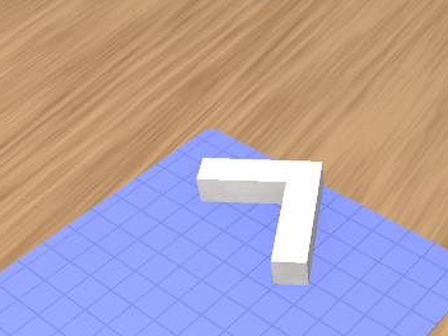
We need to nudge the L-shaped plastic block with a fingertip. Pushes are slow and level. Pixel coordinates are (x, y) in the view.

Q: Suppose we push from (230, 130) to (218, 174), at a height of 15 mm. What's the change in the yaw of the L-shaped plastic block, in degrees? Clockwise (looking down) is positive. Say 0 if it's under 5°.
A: -15
